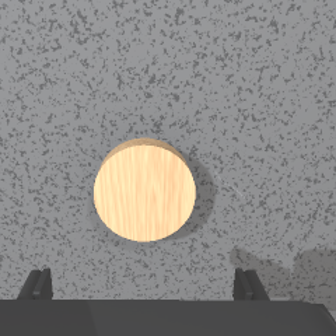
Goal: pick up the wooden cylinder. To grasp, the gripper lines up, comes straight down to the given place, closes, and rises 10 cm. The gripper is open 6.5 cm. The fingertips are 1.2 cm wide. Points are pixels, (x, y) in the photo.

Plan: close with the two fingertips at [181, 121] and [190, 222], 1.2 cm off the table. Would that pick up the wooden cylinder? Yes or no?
No
